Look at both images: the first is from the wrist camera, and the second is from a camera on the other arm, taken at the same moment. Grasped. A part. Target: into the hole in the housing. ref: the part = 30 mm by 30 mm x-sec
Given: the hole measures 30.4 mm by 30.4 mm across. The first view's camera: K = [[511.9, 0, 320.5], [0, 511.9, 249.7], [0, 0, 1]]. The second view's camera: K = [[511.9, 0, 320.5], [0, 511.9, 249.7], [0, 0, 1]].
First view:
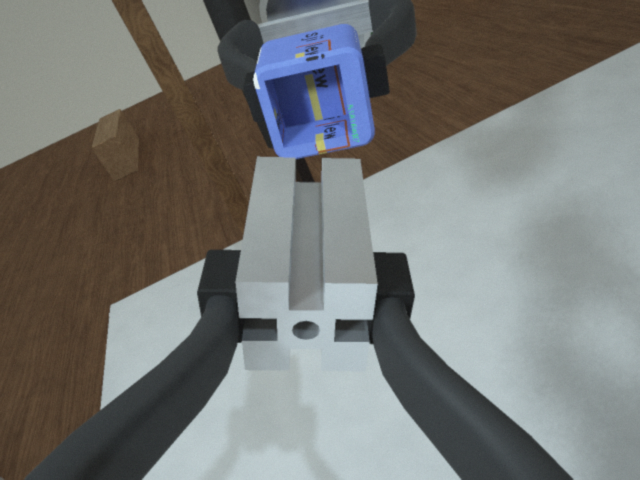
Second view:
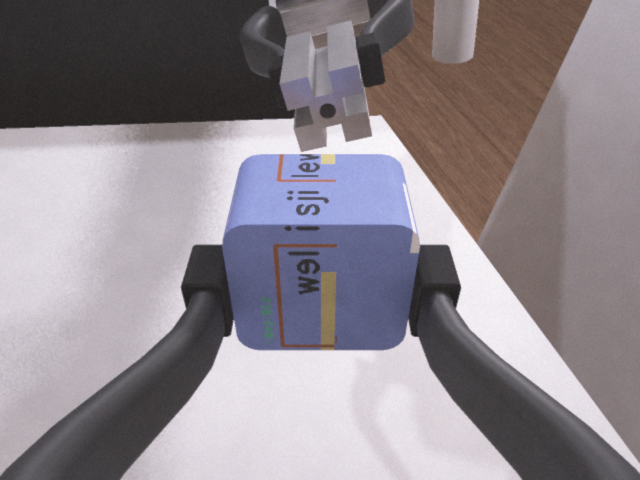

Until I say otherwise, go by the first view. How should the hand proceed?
Twist the part 14° counterclockwise, as seen from its rear end. Then guide it straight in.
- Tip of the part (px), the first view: (308, 200)
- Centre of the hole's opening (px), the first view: (310, 108)
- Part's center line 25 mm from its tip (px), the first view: (307, 252)
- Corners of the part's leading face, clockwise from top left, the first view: (257, 156), (360, 158), (353, 239), (261, 237)
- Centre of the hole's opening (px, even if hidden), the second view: (329, 213)
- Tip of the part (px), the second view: (327, 111)
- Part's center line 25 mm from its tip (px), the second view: (327, 85)
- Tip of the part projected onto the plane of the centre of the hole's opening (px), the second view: (330, 213)
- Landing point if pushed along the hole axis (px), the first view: (309, 108)
